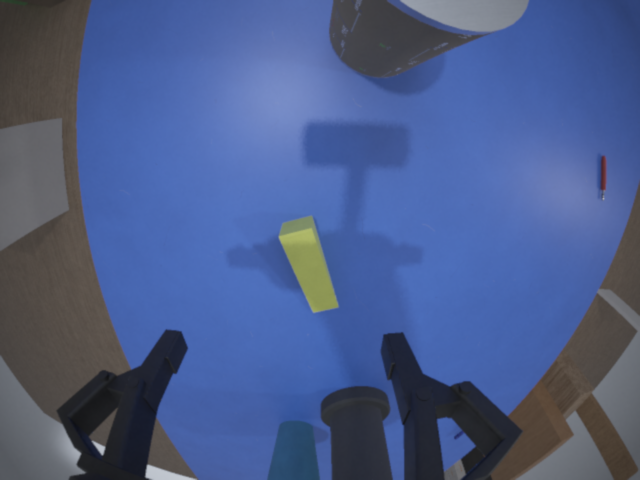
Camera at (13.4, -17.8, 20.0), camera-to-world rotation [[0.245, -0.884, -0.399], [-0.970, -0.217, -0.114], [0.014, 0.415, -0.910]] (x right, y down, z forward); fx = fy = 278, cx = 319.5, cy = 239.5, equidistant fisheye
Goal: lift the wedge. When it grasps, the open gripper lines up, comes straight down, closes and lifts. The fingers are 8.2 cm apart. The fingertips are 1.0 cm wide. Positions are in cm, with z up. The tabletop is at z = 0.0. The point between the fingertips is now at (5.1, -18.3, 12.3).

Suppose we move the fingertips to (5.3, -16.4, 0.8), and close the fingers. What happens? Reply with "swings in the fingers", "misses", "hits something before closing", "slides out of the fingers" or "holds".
slides out of the fingers

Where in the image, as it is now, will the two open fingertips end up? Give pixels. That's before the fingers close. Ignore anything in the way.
(219, 225) and (325, 223)

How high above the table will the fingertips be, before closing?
0.8 cm

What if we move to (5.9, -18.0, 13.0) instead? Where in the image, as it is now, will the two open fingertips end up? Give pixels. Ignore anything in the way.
(170, 336) and (384, 341)

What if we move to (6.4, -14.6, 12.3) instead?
(110, 294) and (296, 303)

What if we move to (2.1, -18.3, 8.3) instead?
(210, 329) and (349, 331)

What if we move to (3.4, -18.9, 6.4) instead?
(228, 295) and (360, 294)
